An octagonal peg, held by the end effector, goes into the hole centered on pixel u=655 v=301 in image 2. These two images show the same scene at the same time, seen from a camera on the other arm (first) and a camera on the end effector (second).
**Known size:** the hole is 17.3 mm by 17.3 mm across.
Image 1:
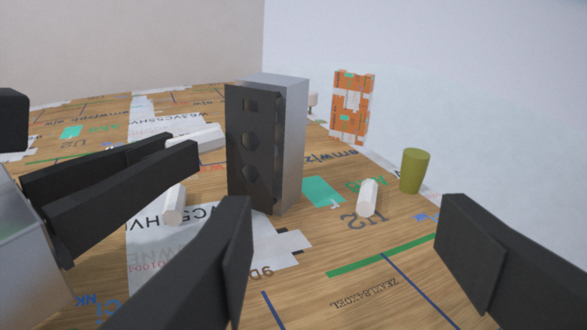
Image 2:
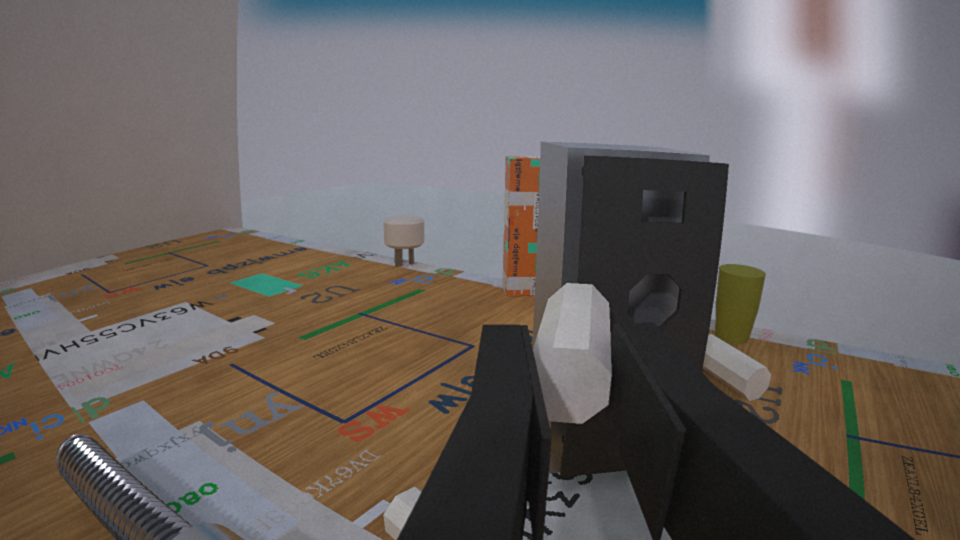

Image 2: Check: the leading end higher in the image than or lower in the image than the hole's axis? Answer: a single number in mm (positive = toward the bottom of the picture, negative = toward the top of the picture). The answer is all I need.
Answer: 0.1
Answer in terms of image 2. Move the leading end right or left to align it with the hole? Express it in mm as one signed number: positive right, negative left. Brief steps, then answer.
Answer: Leading end at (577, 312), hole at (655, 301)
Gap along the axis ≈ 5.9 mm
Pushed straight in, it lands at (572, 305)
Its miss has a component of 82.5 px left
Scale that way ≈ 3.2 px/mm
Offset = 82.5 / 3.2 = 25.8 mm
Answer: 25.8
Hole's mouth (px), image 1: (250, 141)
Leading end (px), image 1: (219, 137)
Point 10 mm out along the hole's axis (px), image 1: (242, 145)
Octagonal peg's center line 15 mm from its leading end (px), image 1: (203, 142)
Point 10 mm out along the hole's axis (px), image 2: (668, 313)
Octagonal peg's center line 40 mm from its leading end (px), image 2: (569, 376)
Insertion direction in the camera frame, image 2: [-0.09, -0.27, 0.96]
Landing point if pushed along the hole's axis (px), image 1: (223, 135)
